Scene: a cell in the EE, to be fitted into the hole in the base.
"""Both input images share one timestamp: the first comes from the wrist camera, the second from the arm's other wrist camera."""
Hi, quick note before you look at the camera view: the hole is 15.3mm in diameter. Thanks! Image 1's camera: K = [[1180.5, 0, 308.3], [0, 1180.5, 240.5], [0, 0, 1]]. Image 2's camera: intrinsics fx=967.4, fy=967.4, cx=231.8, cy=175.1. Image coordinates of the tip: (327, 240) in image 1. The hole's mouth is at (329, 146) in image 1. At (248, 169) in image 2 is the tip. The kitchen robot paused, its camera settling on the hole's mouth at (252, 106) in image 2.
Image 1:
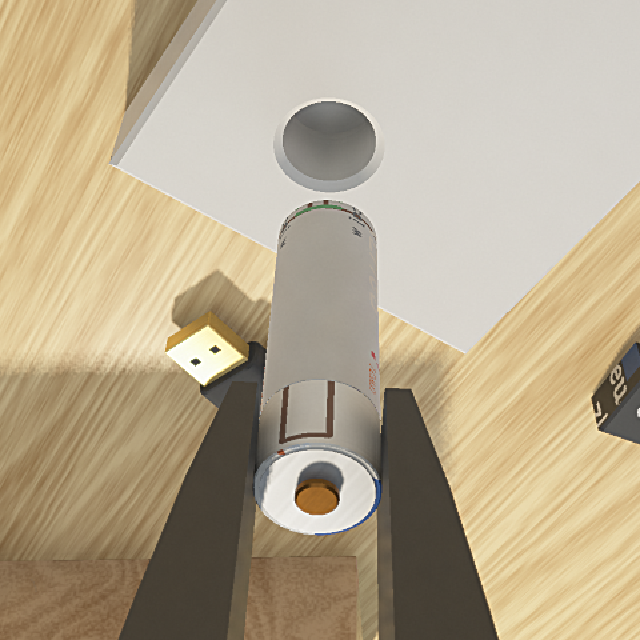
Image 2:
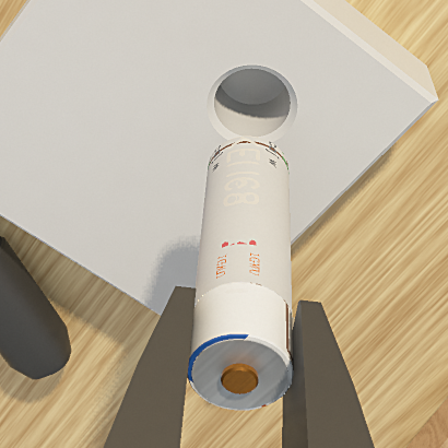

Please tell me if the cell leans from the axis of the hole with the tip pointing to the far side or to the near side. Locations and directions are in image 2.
near side

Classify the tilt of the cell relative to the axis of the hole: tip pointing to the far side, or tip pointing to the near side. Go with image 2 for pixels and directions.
near side

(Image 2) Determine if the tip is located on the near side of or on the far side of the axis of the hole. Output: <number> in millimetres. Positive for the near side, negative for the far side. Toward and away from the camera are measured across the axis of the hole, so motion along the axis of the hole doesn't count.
0.2
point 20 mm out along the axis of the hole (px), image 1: (325, 218)
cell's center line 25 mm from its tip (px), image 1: (323, 349)
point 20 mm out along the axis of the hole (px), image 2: (250, 156)
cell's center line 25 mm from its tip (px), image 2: (244, 258)
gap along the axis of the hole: 25.2 mm
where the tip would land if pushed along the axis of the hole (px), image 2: (250, 105)
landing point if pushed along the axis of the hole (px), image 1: (331, 147)
